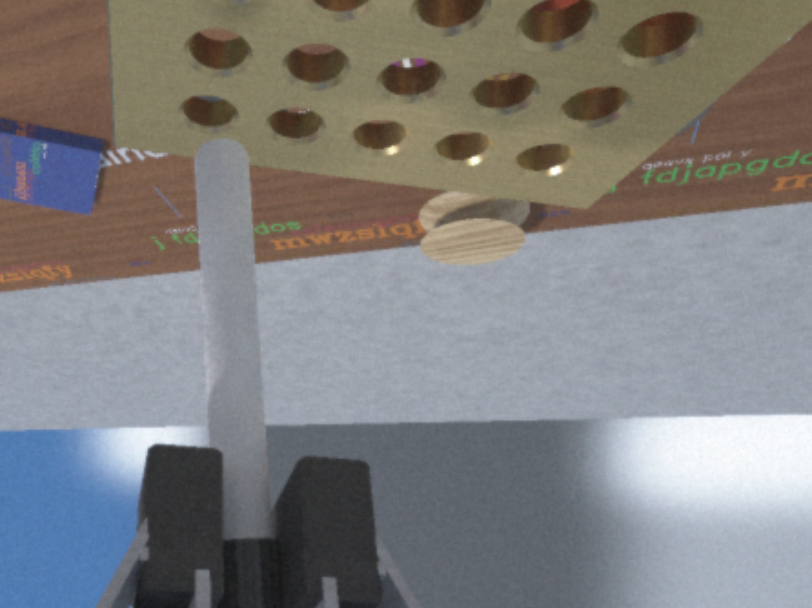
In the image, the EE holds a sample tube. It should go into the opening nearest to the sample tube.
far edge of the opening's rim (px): [216, 73]
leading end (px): [221, 153]
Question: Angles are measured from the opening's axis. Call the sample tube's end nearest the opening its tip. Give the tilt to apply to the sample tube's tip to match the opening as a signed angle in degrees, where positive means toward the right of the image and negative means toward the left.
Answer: +7°
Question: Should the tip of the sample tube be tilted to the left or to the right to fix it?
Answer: The tip should be tilted to the right.
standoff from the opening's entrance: 13.2 mm
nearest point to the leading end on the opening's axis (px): [211, 135]
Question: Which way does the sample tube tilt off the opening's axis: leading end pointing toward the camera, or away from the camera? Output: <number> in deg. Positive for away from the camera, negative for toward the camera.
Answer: +2
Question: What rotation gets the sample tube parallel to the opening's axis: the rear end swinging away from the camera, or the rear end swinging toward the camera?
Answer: away
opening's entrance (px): [218, 54]
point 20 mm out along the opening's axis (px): [207, 178]
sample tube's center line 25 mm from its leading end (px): [229, 306]
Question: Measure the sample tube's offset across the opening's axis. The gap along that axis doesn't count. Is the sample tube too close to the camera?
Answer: No.
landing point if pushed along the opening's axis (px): [227, 74]
